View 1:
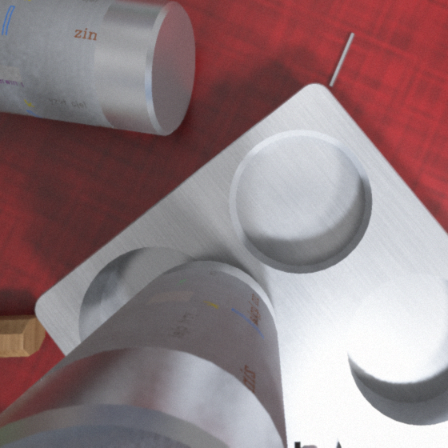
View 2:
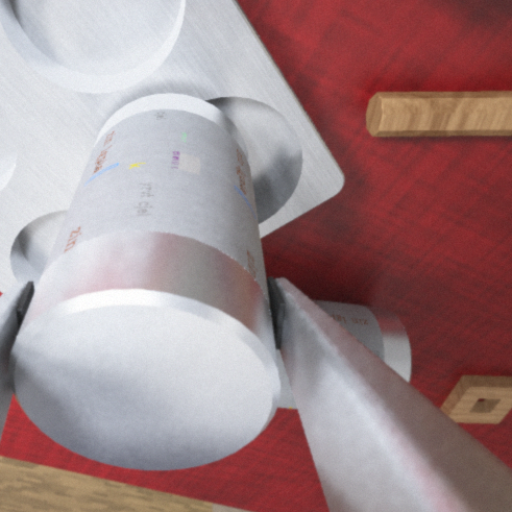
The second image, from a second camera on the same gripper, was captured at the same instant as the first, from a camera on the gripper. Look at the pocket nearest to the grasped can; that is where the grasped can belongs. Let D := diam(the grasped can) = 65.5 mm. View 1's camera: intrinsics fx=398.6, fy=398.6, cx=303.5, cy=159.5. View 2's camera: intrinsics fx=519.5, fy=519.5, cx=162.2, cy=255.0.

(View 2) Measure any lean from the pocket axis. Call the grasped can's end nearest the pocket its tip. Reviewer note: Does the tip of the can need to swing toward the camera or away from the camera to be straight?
The tip needs to swing 2° toward the camera.
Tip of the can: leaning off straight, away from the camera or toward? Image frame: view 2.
Away
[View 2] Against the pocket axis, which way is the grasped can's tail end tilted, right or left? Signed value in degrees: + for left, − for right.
5
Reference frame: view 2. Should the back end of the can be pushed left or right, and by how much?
Right, 5°
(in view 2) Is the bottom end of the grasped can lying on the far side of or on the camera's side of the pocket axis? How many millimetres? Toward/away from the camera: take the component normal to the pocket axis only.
camera's side, 8.7 mm
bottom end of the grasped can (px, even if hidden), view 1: (202, 334)
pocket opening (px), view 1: (152, 321)
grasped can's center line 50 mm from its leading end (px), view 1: (178, 395)
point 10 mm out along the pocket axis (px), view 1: (144, 328)
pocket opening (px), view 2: (224, 171)
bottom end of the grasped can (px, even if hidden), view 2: (170, 168)
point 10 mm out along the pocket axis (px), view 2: (227, 183)
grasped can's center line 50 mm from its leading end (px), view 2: (162, 236)
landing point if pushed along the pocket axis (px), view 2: (170, 162)
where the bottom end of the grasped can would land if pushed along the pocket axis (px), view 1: (205, 330)
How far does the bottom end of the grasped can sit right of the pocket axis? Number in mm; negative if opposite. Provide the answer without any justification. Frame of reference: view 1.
24.0
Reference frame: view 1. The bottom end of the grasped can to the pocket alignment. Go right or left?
left
